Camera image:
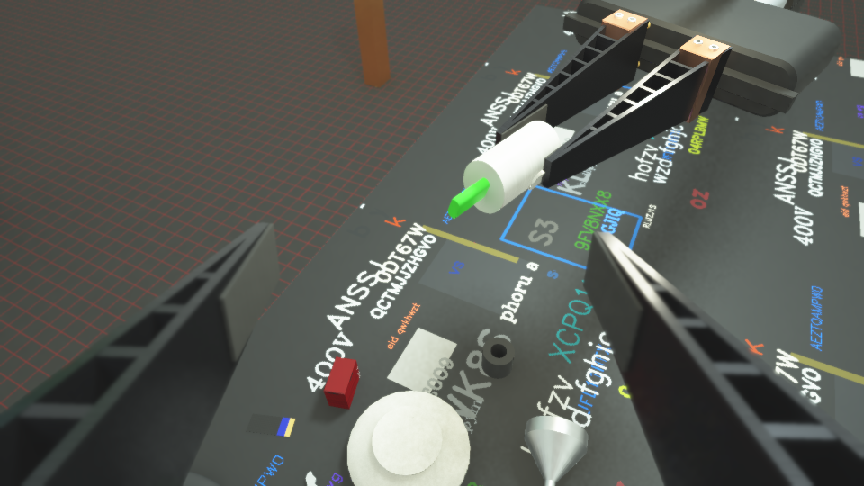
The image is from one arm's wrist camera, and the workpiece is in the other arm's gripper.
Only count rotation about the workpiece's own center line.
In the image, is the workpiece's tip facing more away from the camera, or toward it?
Toward
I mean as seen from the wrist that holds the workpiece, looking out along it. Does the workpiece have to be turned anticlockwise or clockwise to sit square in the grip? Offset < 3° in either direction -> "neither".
Clockwise
